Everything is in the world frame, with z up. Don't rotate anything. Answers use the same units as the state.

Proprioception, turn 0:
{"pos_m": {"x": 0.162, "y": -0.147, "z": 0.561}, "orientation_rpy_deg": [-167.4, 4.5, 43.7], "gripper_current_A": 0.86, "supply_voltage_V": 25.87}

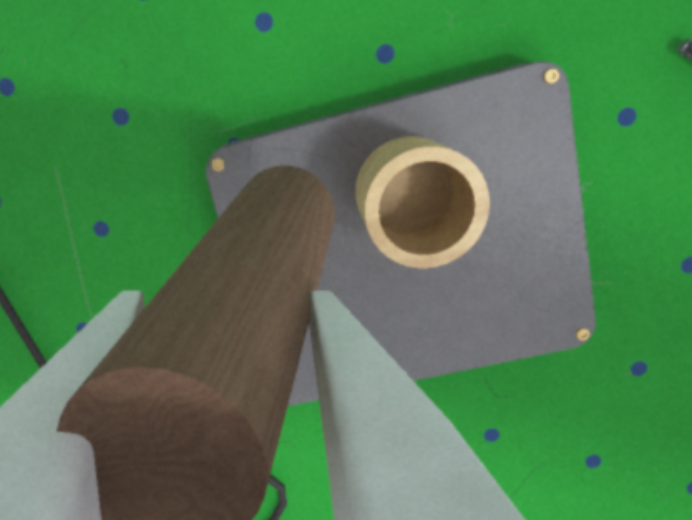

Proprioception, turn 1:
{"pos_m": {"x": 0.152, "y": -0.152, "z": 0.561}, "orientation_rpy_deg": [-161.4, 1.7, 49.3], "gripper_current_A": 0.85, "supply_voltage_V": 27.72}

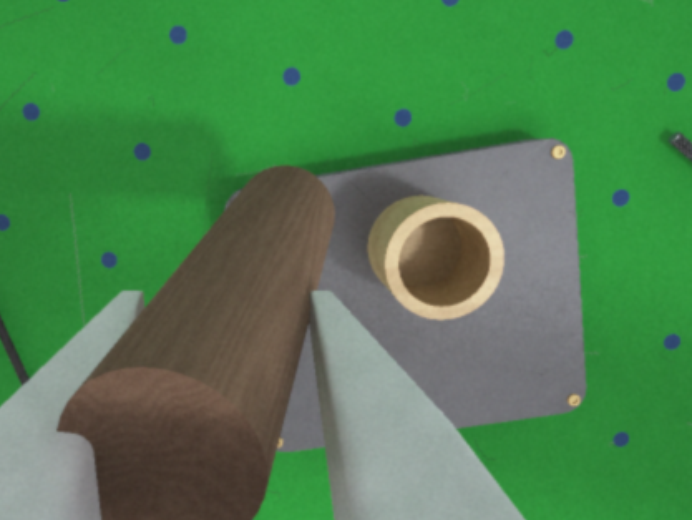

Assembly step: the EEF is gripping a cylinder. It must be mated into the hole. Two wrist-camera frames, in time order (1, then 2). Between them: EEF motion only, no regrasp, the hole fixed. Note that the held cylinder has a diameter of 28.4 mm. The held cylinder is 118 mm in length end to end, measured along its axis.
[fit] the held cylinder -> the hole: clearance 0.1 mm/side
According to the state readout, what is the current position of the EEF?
{"x": 0.152, "y": -0.152, "z": 0.561}
